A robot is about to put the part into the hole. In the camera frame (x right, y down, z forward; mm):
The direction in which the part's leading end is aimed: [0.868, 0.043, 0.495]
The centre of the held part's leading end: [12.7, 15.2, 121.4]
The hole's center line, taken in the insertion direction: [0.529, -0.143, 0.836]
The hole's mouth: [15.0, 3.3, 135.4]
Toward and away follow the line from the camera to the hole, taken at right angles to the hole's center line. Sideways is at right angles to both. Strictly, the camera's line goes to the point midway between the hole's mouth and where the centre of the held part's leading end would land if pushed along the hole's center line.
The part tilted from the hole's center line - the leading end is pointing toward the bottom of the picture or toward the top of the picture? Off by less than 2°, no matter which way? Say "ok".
Down

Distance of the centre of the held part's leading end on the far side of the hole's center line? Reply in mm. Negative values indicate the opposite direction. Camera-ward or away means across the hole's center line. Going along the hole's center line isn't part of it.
-1.0

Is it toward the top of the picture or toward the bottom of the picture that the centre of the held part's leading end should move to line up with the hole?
Up

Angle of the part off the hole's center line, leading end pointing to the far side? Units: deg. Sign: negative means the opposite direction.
-22
